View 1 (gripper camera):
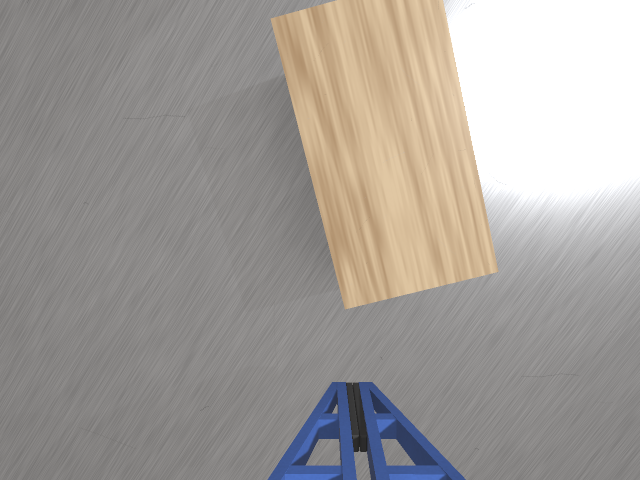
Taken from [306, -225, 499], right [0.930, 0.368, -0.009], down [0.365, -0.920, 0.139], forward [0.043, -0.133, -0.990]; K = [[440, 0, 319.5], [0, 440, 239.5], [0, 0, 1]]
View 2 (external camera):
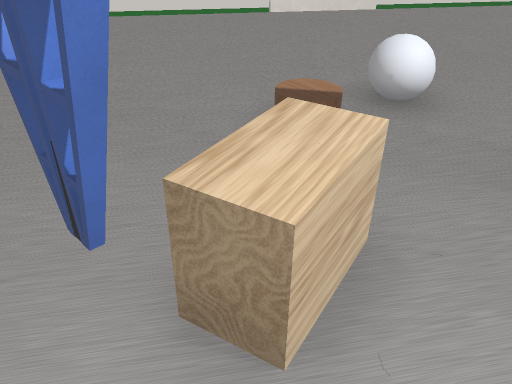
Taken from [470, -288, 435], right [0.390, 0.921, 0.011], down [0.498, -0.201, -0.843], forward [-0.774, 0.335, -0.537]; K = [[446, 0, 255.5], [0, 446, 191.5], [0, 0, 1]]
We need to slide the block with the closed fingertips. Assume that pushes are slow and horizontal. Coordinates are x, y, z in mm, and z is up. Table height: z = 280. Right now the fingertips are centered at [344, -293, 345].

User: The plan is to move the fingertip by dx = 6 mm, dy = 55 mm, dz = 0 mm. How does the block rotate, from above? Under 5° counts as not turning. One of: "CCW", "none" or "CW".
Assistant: CCW
